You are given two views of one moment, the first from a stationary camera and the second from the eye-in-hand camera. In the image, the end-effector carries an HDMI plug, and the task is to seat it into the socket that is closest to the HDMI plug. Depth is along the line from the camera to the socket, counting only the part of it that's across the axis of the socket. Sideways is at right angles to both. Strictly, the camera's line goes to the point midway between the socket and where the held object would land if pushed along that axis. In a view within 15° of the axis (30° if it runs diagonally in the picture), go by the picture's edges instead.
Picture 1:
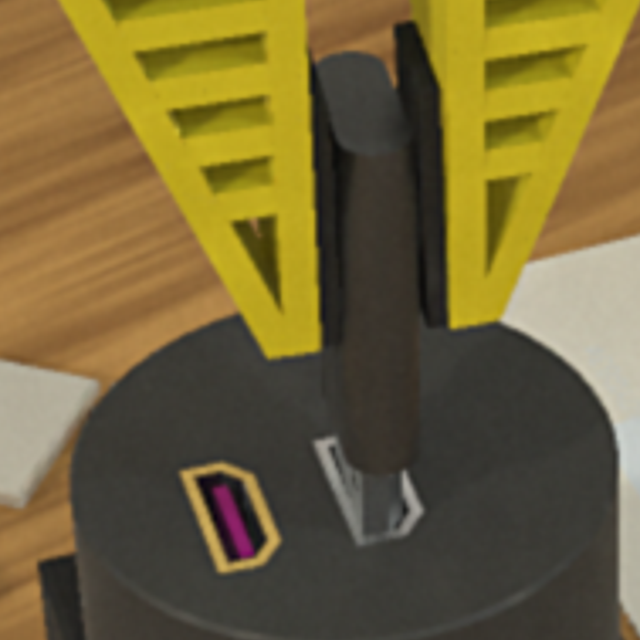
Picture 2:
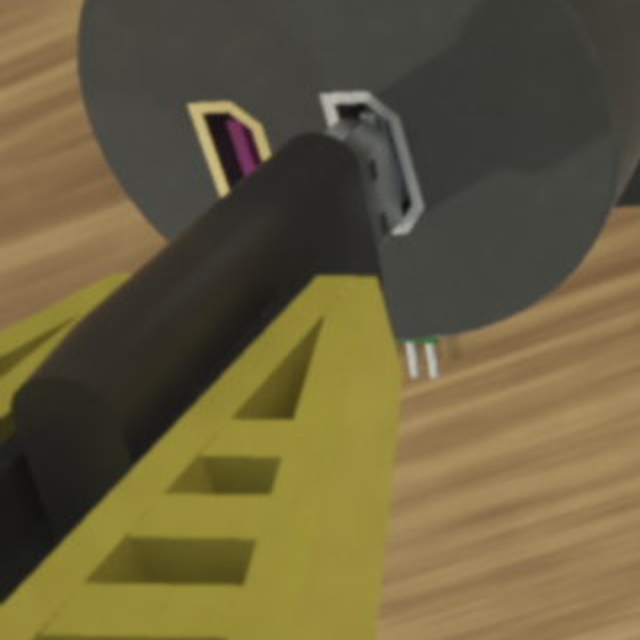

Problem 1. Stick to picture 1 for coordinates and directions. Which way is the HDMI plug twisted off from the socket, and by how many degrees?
Clockwise, 4°

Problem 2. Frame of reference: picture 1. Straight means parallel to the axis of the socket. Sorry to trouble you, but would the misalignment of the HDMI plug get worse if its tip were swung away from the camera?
No

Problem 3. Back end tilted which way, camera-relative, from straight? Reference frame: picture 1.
Away from the camera.

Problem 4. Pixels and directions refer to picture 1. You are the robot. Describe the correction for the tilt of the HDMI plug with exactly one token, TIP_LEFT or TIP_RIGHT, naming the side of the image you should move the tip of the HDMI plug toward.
TIP_RIGHT

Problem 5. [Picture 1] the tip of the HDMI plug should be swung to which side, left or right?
right

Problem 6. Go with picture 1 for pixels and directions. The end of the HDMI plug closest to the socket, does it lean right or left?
It leans left.

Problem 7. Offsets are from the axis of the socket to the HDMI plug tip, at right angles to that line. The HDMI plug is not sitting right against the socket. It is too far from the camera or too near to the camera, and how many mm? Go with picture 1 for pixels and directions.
Too near to the camera, by 1.4 mm.

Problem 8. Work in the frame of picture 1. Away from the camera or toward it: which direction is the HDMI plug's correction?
Away from the camera.
